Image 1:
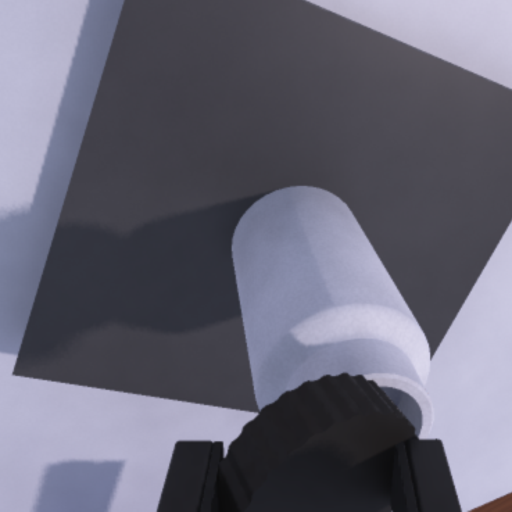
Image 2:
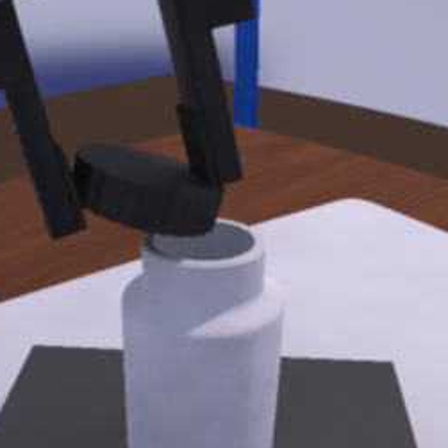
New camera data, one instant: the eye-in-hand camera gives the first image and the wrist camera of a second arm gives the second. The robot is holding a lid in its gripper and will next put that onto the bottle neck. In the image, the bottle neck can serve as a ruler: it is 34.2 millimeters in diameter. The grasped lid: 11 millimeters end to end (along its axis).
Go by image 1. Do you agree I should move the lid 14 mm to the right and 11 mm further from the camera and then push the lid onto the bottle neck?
Not yet. Swing the lid's rear end 16 deg to the left and 5 deg nearer to the camera, pivoting on its leading end. Then make that move, and push it straight on.
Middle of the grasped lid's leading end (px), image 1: (306, 455)
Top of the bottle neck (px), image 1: (365, 433)
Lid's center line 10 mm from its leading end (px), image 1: (331, 494)
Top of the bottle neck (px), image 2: (204, 239)
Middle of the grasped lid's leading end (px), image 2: (141, 206)
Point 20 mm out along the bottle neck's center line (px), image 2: (204, 169)
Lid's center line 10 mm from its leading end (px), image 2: (150, 172)
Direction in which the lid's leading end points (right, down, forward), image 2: [-0.26, 0.86, 0.43]
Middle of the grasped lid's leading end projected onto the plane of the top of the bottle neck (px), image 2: (142, 236)
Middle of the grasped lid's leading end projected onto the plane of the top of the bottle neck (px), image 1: (298, 421)
